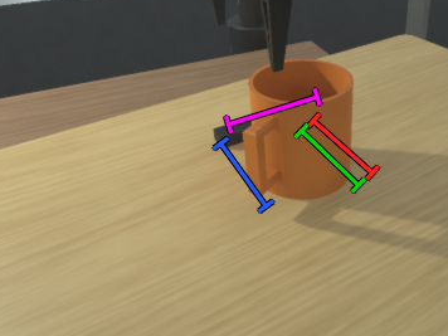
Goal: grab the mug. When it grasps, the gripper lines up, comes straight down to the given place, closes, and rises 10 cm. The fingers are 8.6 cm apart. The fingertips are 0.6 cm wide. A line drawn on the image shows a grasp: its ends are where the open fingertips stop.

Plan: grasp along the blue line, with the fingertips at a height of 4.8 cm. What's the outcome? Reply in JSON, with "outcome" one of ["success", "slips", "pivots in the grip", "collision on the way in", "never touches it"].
{"outcome": "never touches it"}
